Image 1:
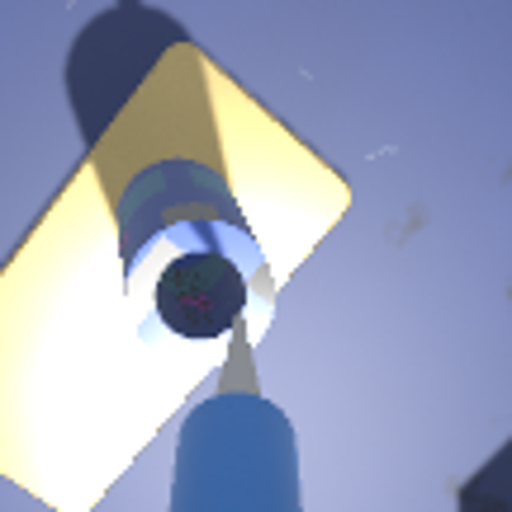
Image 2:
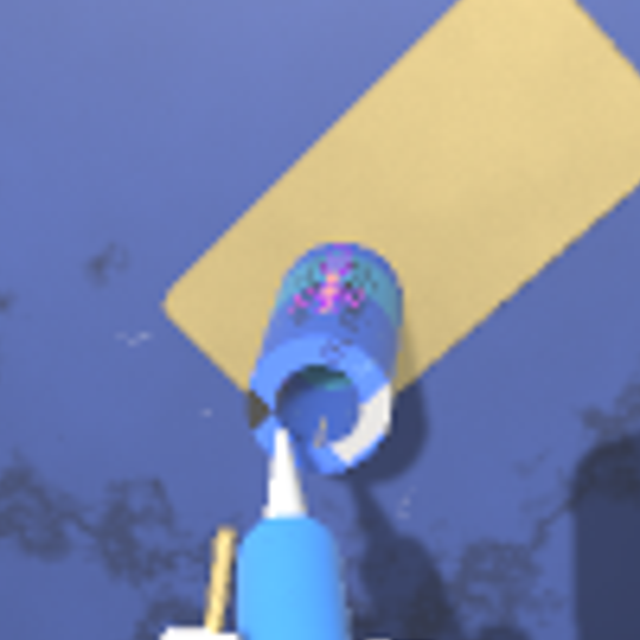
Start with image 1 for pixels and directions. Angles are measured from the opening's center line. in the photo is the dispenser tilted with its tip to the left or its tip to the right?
right
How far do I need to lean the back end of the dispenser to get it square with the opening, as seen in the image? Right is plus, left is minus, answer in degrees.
7°
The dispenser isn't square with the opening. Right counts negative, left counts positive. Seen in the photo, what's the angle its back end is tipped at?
7°
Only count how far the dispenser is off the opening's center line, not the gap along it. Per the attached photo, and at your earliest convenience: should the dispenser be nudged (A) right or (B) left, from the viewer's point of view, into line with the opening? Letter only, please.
B
